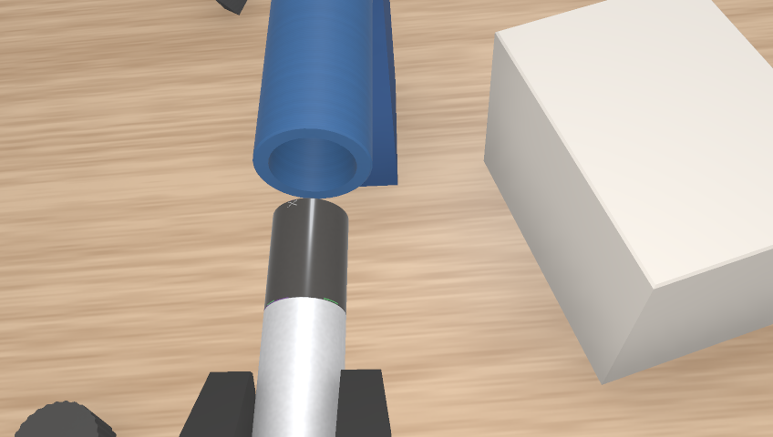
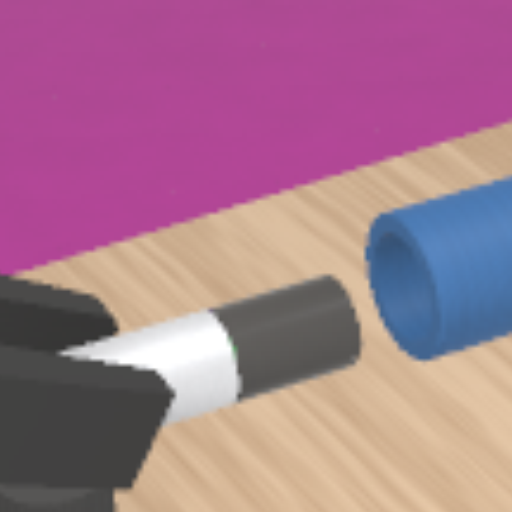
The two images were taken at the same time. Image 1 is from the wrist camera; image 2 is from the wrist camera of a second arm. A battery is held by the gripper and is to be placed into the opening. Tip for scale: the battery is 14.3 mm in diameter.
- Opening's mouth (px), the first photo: x=312, y=166
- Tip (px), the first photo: x=311, y=218
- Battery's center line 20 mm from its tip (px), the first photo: x=305, y=314
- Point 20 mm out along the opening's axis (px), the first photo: x=307, y=254
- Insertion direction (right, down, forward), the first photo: [-0.01, -0.84, 0.55]
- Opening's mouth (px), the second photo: x=402, y=288
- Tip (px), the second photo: x=340, y=320
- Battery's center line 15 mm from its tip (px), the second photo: x=249, y=347
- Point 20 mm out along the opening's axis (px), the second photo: x=283, y=324
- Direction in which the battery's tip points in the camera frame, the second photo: [0.88, -0.26, 0.40]
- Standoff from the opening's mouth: 10.5 mm
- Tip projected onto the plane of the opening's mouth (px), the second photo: x=401, y=301
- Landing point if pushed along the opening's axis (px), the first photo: x=313, y=173

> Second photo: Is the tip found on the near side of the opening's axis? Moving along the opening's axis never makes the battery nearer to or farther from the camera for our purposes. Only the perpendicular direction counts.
No

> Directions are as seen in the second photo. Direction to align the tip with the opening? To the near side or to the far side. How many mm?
1.6 mm to the near side

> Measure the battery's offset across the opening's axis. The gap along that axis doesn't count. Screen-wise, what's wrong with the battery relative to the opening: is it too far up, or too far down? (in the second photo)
It's too far down on the screen.

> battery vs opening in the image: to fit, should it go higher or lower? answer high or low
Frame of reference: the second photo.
high
